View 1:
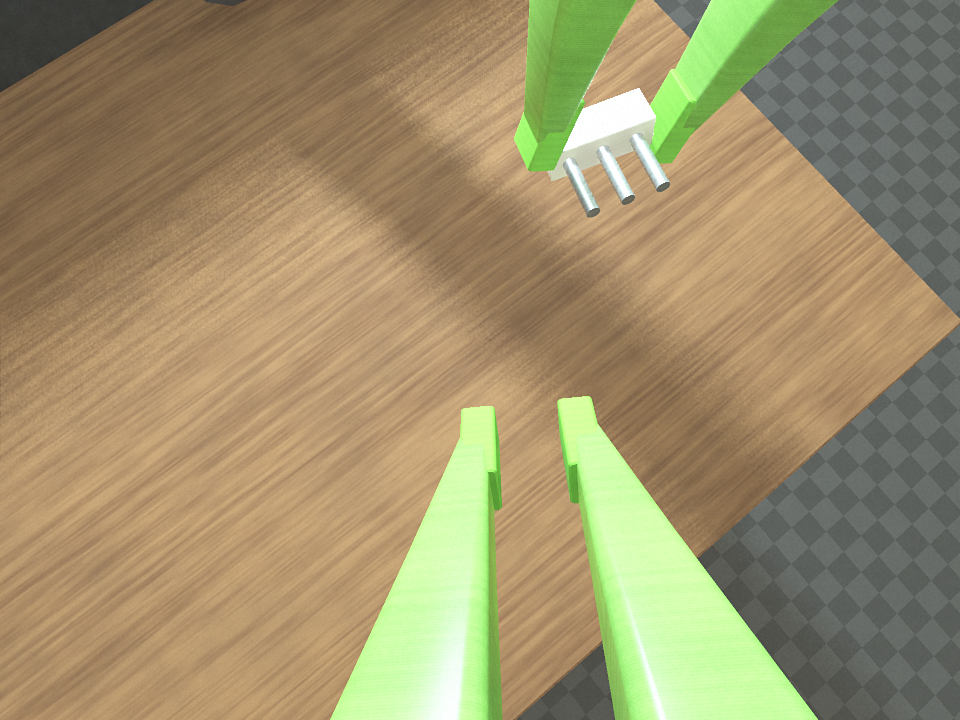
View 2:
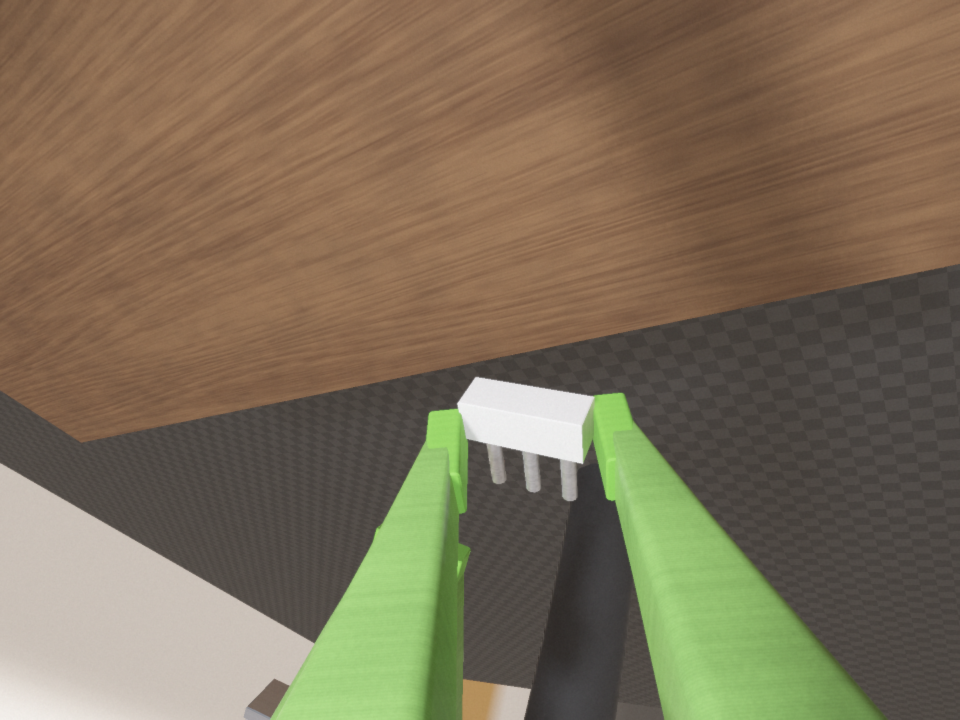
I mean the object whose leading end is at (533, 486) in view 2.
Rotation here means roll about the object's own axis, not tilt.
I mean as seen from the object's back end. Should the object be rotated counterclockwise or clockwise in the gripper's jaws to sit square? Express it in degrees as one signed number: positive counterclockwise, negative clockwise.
24

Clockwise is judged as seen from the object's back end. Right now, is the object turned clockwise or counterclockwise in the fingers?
clockwise

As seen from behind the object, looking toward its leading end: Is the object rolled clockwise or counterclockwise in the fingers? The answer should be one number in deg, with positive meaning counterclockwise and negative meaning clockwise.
-24
